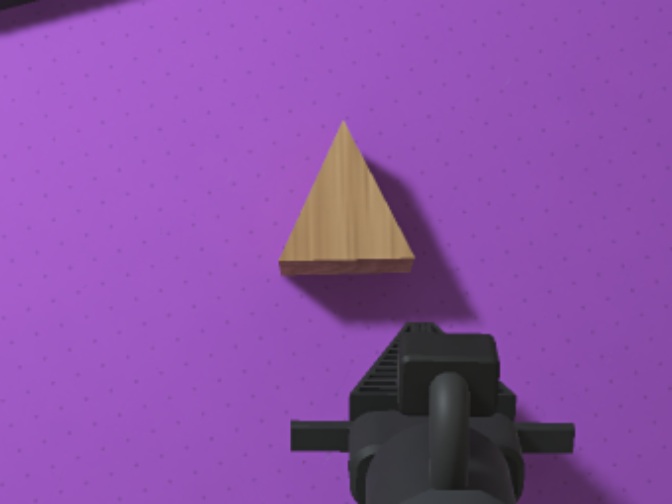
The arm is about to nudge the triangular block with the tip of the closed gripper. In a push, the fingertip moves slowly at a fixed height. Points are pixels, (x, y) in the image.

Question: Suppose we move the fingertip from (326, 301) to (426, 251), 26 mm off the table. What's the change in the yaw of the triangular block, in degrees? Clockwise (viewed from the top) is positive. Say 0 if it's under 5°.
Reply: -17
